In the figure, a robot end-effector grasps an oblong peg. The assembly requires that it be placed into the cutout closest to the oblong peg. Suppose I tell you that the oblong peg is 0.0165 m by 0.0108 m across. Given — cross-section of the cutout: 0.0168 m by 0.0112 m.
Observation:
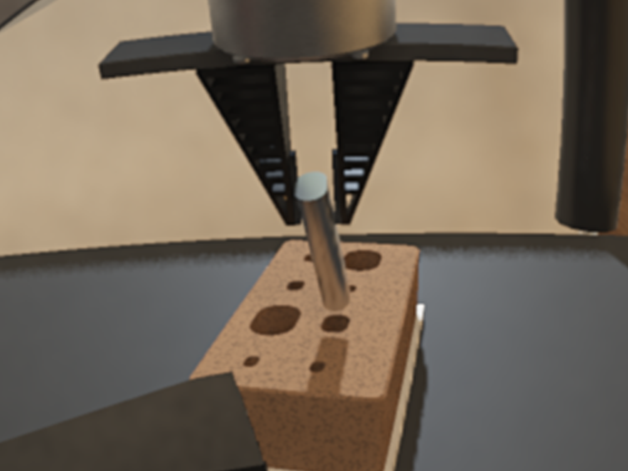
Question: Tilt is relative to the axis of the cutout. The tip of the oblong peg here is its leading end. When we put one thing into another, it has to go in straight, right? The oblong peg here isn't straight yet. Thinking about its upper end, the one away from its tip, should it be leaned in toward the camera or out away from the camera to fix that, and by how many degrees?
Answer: Out away from the camera, 21 degrees.
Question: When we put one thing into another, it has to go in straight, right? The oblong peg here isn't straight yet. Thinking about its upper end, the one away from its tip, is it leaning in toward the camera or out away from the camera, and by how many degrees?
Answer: In toward the camera, 21 degrees.
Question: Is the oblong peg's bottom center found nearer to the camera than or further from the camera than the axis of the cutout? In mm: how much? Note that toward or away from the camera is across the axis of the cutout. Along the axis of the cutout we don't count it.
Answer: Further, 1.9 mm
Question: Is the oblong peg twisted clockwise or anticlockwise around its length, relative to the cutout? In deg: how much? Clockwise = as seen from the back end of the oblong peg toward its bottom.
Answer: Anticlockwise, 8 deg
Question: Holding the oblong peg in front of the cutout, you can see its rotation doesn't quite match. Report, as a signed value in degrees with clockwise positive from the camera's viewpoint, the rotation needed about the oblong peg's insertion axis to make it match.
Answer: +8 degrees
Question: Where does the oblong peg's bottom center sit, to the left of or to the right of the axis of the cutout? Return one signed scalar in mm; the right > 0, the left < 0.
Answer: 0.6
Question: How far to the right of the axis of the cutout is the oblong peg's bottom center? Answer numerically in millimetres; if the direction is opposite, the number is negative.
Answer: 0.6
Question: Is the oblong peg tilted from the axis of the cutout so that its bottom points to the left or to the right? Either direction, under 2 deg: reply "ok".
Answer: Right
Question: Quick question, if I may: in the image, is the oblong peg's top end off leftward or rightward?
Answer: It is off 8° leftward.
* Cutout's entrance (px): x=335, y=323
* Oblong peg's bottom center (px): x=336, y=296
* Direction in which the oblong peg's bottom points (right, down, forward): [0.20, 0.59, 0.78]
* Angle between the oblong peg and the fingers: 10 deg
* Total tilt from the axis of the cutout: 22 deg
